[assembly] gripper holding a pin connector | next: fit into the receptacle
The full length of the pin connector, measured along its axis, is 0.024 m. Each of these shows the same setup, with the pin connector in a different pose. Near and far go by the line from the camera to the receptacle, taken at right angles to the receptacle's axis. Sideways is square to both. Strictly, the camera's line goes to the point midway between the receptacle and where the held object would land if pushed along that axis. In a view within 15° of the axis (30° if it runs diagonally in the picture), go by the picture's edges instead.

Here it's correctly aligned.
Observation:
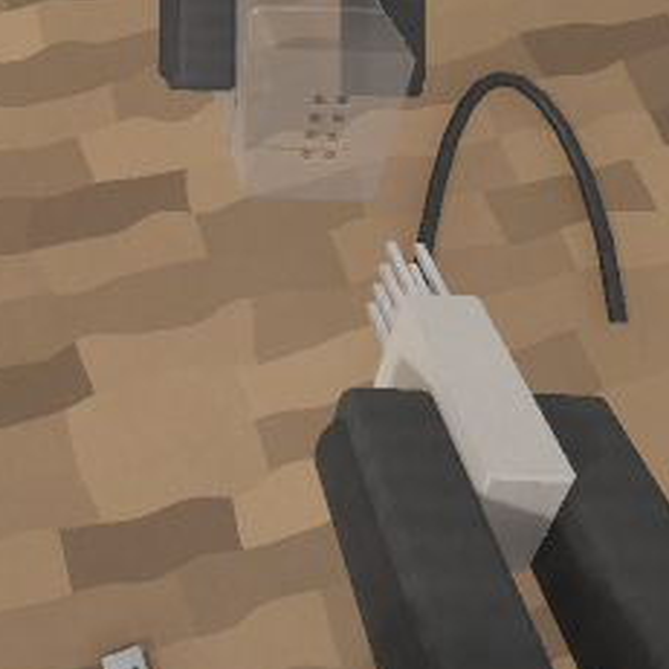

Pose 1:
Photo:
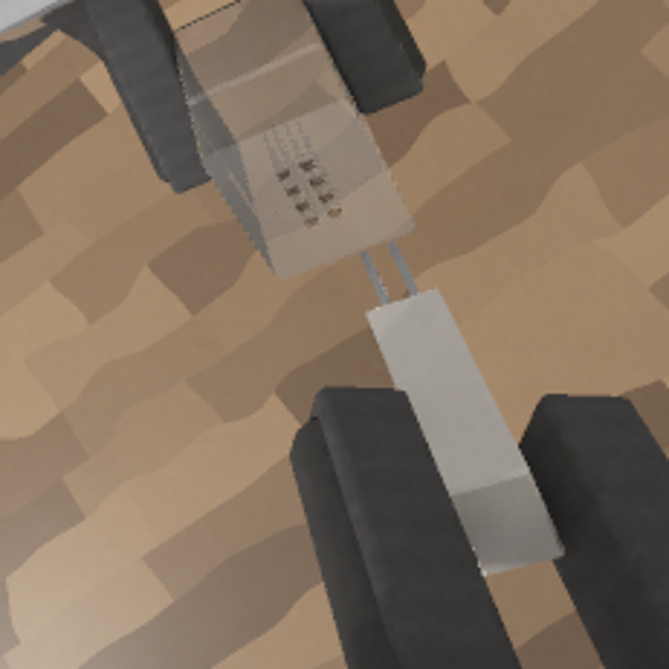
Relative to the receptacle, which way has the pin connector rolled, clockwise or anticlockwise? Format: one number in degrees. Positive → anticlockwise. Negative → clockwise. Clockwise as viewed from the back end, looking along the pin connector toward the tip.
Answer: -2.9

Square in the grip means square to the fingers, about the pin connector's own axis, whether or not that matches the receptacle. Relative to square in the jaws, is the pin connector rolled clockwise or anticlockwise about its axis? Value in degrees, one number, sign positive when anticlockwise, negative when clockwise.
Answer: 30.4

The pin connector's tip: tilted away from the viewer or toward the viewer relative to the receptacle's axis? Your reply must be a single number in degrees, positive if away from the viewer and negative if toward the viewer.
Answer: 2.6

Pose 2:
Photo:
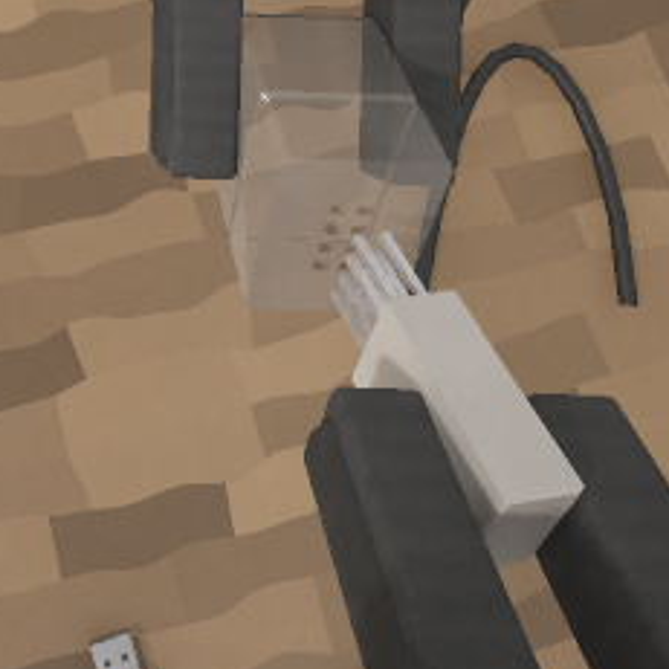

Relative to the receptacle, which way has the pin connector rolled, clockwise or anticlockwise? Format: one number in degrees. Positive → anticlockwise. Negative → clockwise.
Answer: 0.0

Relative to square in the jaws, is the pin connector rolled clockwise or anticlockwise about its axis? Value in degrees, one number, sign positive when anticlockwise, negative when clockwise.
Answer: -0.3

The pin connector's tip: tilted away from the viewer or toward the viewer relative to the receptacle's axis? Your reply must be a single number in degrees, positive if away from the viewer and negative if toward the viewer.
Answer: -7.3

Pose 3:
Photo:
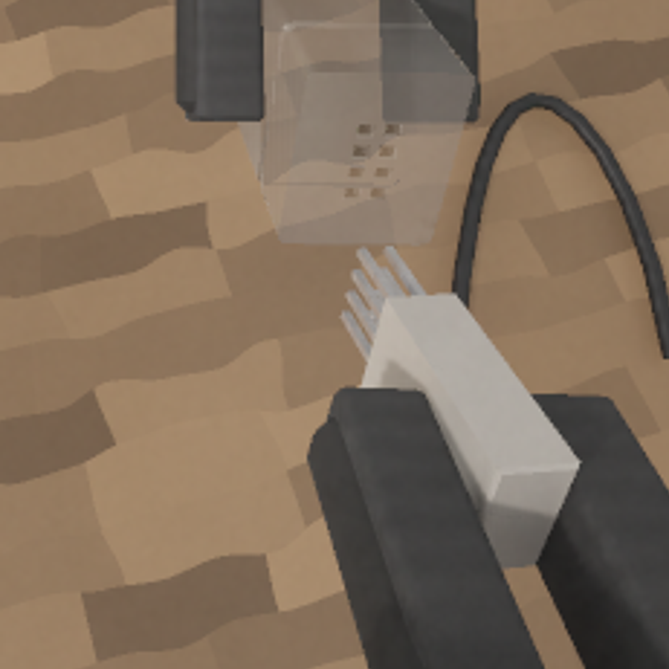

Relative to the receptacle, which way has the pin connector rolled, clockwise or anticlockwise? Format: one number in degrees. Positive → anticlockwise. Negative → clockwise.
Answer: -1.5

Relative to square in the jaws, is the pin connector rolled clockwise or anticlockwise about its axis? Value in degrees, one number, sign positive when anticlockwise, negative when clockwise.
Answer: 0.1

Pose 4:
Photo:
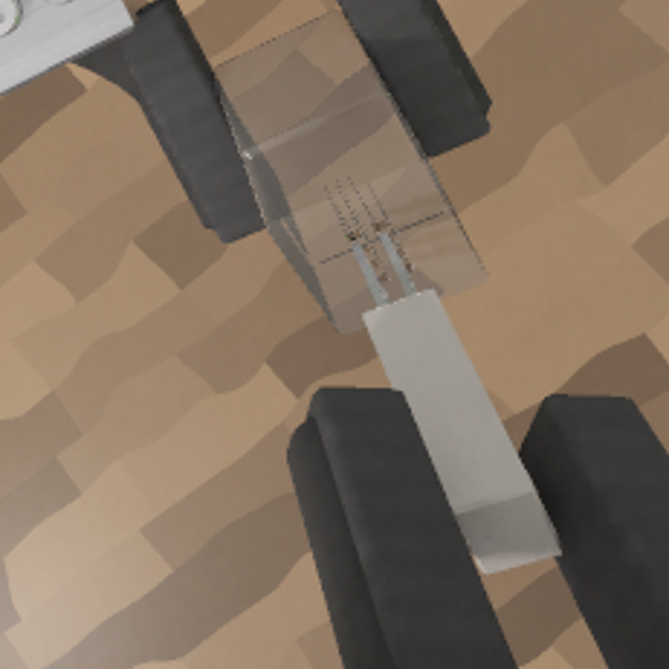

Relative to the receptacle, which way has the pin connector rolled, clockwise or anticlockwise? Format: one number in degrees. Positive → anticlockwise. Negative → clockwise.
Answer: -2.0

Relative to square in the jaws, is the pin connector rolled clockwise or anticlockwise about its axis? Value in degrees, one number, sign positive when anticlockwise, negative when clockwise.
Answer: 31.5

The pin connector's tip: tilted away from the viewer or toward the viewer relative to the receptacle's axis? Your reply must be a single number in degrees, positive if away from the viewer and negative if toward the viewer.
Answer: 0.0

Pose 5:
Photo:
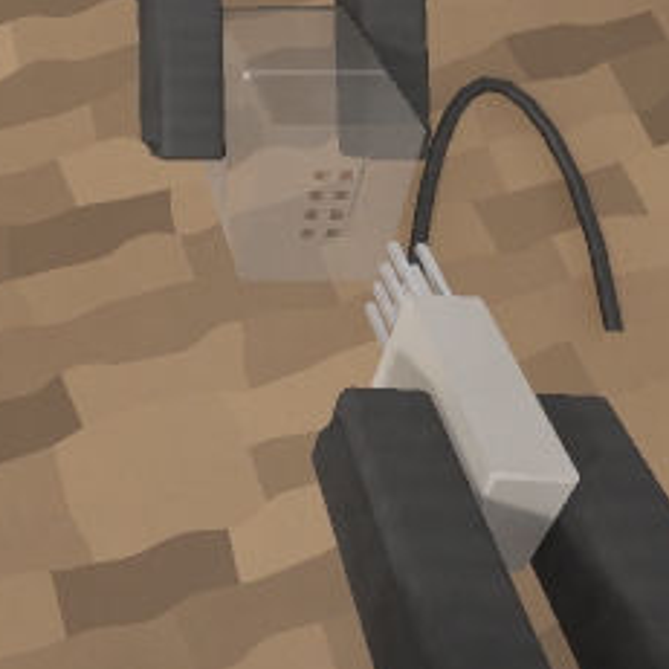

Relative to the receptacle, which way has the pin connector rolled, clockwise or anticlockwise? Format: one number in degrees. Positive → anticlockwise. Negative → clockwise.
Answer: -3.8

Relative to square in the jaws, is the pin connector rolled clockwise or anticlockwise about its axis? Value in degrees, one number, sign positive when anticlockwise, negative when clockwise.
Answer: -2.9

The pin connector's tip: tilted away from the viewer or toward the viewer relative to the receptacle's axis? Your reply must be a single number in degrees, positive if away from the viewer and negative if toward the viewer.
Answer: 1.1

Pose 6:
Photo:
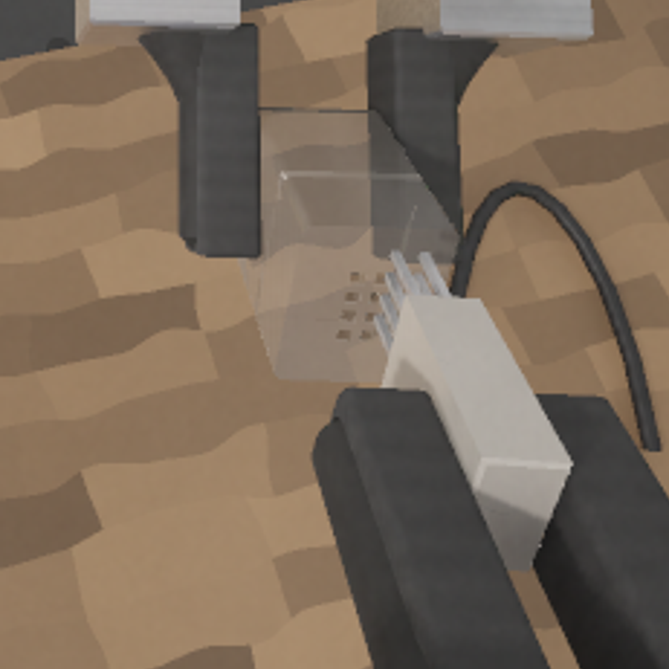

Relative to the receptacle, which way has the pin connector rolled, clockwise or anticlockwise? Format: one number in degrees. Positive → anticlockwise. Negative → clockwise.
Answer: 0.0

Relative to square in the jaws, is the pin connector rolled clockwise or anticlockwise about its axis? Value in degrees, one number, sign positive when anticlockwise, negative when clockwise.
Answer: 0.0

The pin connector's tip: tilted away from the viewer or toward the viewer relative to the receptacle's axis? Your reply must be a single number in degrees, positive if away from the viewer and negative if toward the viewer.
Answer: 1.4

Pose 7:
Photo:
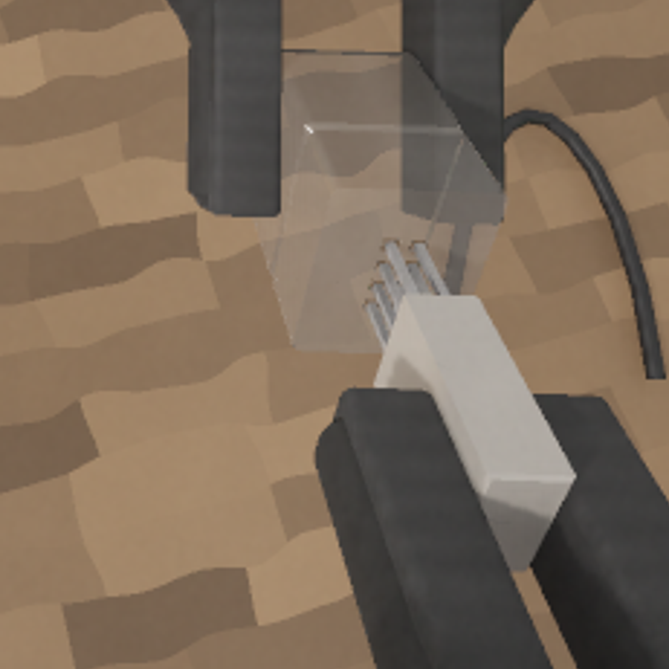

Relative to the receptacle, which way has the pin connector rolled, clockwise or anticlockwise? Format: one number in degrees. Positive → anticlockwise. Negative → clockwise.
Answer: 0.0

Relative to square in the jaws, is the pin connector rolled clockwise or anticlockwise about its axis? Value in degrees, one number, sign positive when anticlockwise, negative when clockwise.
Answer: -0.1

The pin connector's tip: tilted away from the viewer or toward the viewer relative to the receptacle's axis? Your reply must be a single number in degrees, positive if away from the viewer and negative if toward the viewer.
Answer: 0.0
